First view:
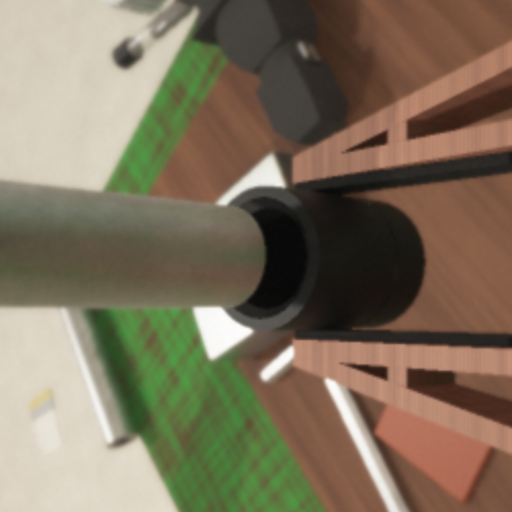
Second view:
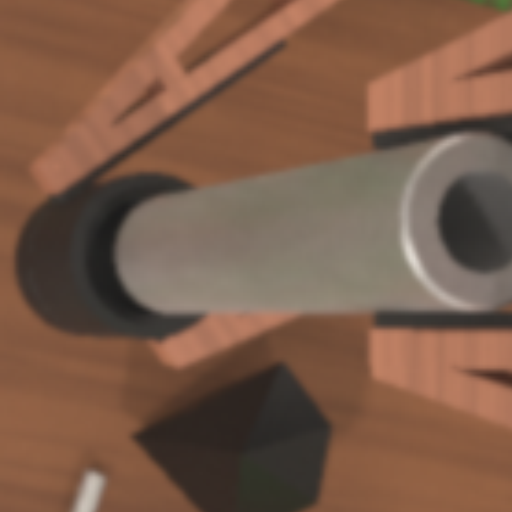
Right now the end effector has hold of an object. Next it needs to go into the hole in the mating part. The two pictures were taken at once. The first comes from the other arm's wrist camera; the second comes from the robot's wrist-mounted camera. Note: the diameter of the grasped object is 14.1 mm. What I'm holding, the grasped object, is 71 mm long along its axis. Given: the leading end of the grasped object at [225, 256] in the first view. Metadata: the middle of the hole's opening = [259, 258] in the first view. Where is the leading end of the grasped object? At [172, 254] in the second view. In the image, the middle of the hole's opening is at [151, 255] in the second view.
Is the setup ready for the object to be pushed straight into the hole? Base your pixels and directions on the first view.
Yes. It's lined up and straight, so slide it straight in.
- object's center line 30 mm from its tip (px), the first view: [48, 246]
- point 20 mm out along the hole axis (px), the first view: [158, 252]
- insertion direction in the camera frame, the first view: [0.72, 0.00, 0.69]
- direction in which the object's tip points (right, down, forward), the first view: [0.72, 0.00, 0.69]
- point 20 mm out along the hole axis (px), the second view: [210, 249]
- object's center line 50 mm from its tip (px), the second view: [361, 234]
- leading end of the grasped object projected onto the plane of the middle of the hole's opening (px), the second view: [152, 256]
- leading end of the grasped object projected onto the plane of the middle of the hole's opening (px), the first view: [259, 258]
